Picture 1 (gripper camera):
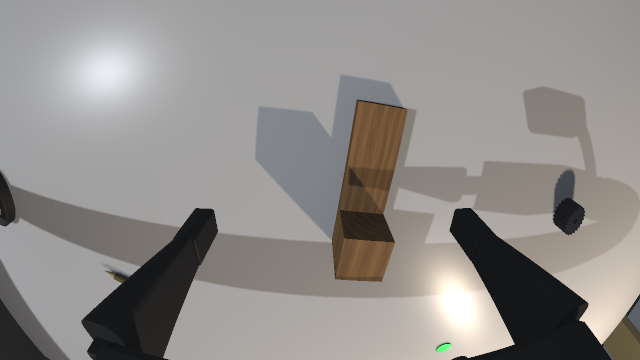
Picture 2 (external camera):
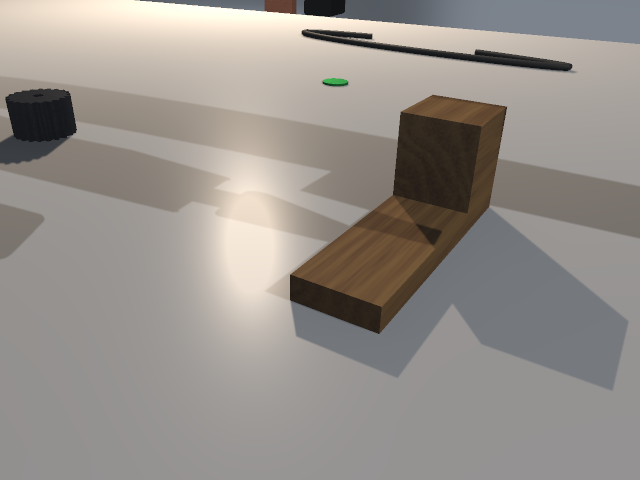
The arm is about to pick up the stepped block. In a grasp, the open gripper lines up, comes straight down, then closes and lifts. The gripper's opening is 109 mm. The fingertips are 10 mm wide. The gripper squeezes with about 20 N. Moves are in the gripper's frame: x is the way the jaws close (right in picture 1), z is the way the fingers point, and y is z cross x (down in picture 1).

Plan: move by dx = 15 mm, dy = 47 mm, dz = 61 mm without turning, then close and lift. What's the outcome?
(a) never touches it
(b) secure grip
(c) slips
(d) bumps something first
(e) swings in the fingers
b

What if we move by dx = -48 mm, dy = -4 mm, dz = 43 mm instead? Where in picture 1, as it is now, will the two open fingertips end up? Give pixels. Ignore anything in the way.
(167, 176) and (344, 176)

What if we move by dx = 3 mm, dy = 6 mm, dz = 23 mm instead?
(236, 207) and (436, 207)

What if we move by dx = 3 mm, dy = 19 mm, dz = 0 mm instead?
(228, 254) and (447, 251)

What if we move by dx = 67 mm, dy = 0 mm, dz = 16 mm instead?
(361, 205) and (529, 201)

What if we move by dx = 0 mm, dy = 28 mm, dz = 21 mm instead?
(236, 244) and (426, 243)

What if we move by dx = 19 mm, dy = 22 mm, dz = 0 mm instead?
(262, 261) and (471, 254)

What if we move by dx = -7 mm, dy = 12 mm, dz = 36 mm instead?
(227, 205) and (412, 206)
